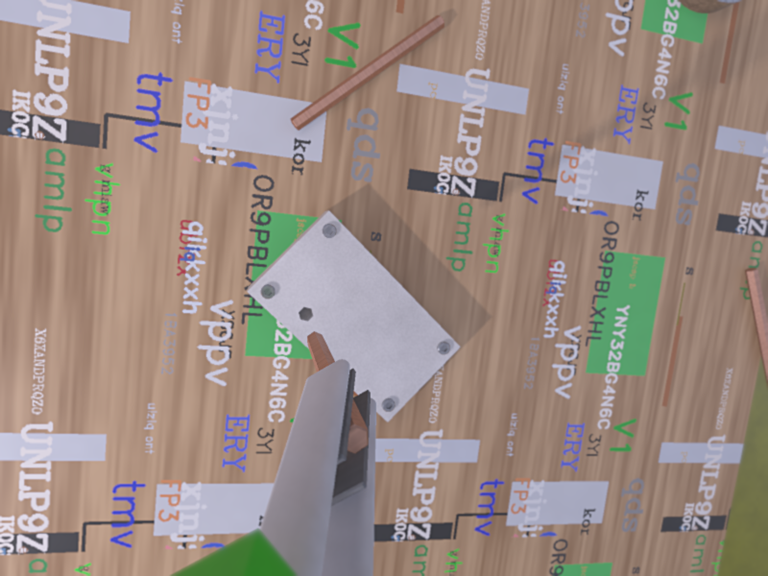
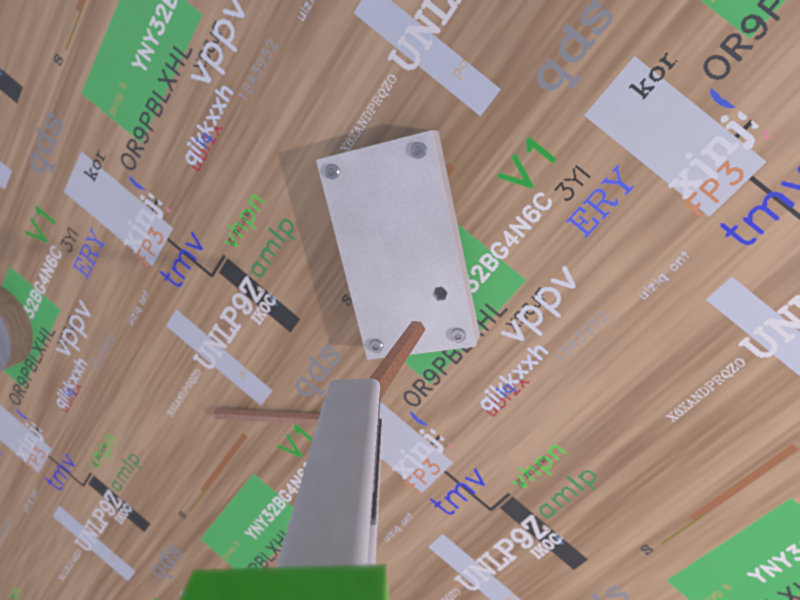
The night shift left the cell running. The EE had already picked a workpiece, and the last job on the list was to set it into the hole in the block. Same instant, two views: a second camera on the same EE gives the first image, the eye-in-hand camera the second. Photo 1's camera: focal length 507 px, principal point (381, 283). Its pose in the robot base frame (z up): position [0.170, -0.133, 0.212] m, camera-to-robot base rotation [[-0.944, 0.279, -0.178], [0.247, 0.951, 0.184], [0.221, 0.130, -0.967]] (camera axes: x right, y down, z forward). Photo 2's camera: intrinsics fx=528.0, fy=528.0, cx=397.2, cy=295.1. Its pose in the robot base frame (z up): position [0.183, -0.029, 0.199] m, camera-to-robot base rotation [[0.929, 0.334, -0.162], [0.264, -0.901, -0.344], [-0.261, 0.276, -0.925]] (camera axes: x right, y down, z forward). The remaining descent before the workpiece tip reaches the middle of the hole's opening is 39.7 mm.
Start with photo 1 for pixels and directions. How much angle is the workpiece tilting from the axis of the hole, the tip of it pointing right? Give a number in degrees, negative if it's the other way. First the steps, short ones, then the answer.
Tip at (314, 339)
50 mm back along its center line: (336, 392)
If it were straight, that would be at (335, 392)
The difference has a component of 0.7 px right
At about 4.46 px/mm, that's 0.7 / 4.46 = 0.2 mm
Its rear end leans asin(0.2 / 50) = 0° that way
So: 0

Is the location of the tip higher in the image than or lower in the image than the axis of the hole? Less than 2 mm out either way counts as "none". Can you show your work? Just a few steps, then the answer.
Tip at (314, 339), hole at (306, 314)
Gap along the axis ≈ 39.7 mm
Pushed straight in, it lands at (305, 315)
Its miss has a component of 1.5 px down in the image
Scale that way ≈ 2.49 px/mm
Offset = 1.5 / 2.49 = 0.6 mm
So: none

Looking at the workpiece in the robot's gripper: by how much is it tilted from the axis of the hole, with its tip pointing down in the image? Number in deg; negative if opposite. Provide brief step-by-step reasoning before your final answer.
Tip at (314, 339)
50 mm back along its center line: (336, 392)
If it were straight, that would be at (335, 392)
The difference has a component of 0.6 px down in the image
At about 4.3 px/mm, that's 0.6 / 4.3 = 0.1 mm
Its rear end leans asin(0.1 / 50) = 0° that way
So: 0

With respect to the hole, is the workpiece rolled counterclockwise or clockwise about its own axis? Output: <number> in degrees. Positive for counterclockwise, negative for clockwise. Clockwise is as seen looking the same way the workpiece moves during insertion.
-11
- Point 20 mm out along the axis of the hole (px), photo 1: (310, 324)
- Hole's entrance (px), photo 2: (439, 293)
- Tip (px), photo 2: (416, 328)
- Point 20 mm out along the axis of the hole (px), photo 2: (428, 309)
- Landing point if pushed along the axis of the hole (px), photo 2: (441, 292)

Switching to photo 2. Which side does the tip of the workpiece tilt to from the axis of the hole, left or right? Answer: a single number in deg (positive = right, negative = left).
0

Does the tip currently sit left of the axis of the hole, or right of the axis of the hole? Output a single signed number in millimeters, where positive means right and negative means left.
0.5
